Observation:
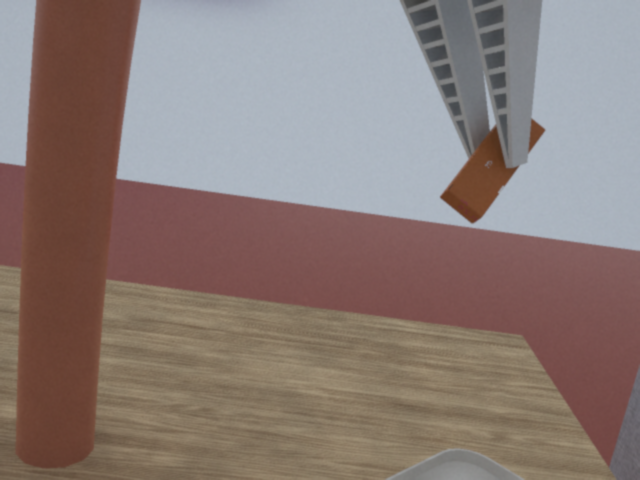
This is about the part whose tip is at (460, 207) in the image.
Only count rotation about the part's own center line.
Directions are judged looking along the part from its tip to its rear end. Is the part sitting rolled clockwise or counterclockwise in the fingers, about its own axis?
Counterclockwise
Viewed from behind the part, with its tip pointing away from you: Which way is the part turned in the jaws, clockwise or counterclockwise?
Clockwise
